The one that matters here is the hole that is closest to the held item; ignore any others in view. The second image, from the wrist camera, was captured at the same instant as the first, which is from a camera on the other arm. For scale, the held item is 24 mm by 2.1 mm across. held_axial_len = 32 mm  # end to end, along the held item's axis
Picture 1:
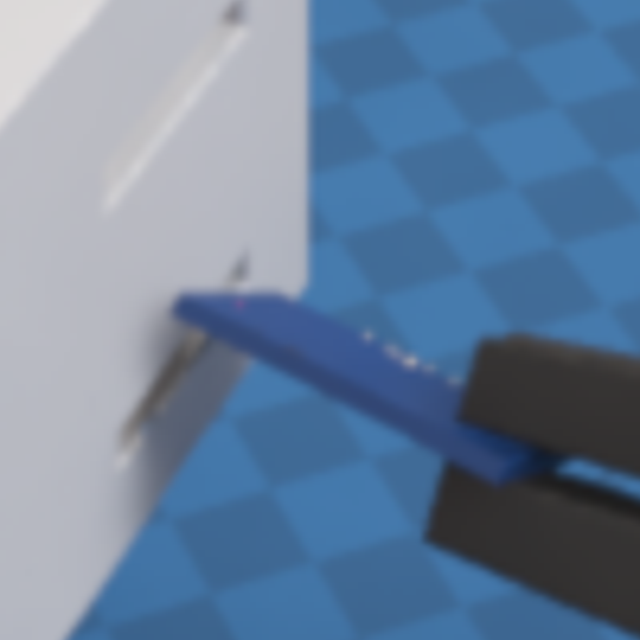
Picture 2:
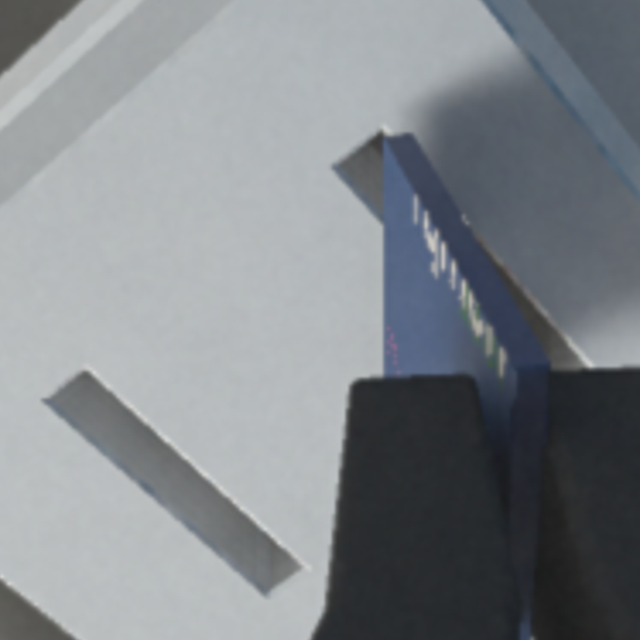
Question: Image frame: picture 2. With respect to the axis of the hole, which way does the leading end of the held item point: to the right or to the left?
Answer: Left
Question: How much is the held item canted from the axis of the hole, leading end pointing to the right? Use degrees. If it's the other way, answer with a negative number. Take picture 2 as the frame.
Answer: -9
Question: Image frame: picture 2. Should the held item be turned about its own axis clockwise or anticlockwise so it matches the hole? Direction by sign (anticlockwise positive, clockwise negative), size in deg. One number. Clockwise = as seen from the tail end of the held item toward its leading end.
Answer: 39
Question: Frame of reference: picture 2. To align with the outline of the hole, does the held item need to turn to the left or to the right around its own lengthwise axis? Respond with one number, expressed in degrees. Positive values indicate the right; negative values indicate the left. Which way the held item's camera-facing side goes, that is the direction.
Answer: -39
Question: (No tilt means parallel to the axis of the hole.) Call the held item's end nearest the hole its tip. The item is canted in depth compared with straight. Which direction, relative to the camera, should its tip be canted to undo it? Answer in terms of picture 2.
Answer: Away from the camera
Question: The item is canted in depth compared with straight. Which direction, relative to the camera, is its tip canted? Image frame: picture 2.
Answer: Toward the camera
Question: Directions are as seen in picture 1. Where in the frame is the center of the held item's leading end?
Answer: (222, 300)
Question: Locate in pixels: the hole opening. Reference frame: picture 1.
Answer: (186, 355)
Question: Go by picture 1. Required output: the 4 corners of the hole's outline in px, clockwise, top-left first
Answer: (248, 251), (248, 283), (121, 465), (119, 432)
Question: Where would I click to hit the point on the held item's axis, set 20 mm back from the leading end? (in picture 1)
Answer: (418, 401)
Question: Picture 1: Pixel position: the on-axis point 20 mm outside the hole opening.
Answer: (394, 422)
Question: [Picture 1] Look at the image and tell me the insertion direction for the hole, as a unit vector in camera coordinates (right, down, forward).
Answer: [-0.89, -0.28, 0.35]
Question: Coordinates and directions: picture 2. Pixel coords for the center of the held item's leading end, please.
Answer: (396, 288)
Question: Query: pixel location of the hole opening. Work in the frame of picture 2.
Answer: (471, 274)
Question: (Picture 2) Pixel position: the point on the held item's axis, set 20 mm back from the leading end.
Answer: (467, 434)
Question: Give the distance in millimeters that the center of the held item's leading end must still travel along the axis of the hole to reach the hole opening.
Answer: 2 mm
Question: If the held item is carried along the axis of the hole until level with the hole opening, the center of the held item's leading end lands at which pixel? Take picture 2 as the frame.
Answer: (395, 276)
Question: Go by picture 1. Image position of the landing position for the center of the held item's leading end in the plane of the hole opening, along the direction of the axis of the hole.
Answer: (203, 294)
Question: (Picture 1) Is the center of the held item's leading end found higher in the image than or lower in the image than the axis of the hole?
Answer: Higher
